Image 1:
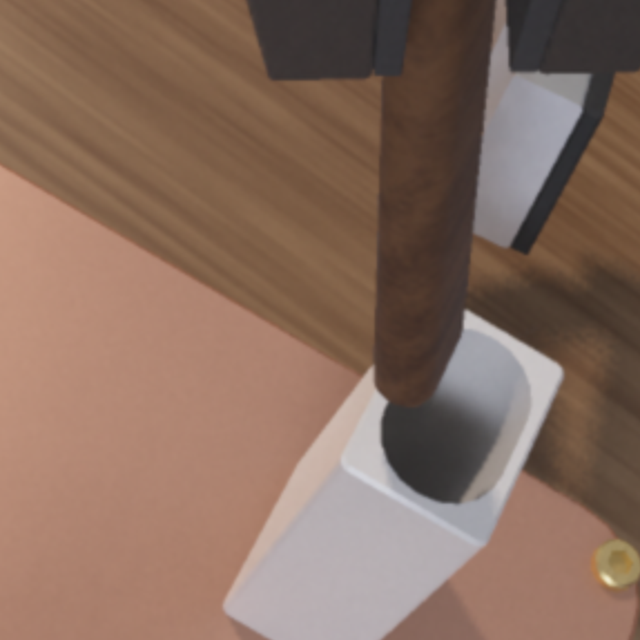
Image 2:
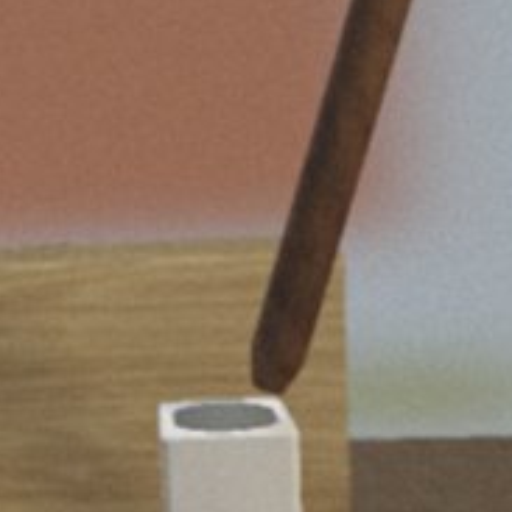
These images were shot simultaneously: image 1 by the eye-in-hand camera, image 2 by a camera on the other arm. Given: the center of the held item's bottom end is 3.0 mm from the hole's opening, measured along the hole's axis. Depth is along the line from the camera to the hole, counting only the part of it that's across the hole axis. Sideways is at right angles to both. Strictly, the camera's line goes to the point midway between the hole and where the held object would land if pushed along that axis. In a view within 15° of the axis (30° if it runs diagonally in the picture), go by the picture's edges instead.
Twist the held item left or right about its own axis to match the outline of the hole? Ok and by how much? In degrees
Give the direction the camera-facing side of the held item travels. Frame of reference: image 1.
1° left
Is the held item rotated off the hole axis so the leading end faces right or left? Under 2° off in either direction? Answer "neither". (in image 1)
right
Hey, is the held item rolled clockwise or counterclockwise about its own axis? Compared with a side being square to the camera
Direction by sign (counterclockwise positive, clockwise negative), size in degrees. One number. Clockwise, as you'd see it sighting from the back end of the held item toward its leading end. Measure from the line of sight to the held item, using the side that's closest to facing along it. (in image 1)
-19
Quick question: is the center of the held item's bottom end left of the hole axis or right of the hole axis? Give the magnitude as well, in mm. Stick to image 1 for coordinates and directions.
5.0 mm left
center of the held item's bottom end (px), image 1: (417, 375)
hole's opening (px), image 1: (457, 413)
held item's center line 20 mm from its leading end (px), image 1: (425, 248)
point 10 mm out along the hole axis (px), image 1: (496, 370)
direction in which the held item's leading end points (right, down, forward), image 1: [-0.01, 0.57, 0.82]
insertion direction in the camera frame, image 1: [-0.30, 0.45, 0.84]
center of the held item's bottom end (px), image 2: (267, 388)
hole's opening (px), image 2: (223, 416)
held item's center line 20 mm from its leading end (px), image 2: (315, 224)
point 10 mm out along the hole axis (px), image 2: (220, 333)
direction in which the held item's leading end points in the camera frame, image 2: [-0.26, 0.95, 0.14]
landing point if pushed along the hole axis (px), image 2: (267, 413)
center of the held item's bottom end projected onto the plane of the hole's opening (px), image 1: (406, 388)
